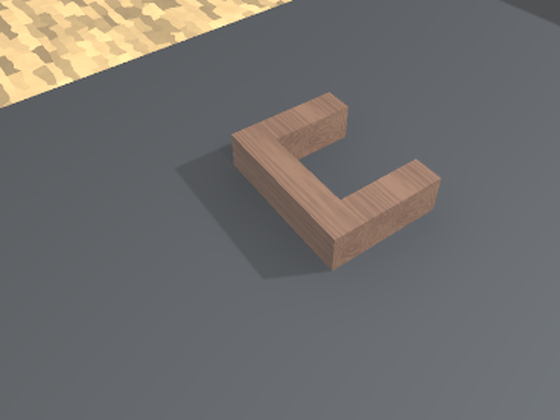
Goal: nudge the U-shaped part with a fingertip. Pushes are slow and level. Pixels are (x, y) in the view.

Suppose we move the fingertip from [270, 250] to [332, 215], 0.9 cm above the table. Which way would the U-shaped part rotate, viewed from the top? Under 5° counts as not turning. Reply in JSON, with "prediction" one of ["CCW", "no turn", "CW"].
{"prediction": "CCW"}
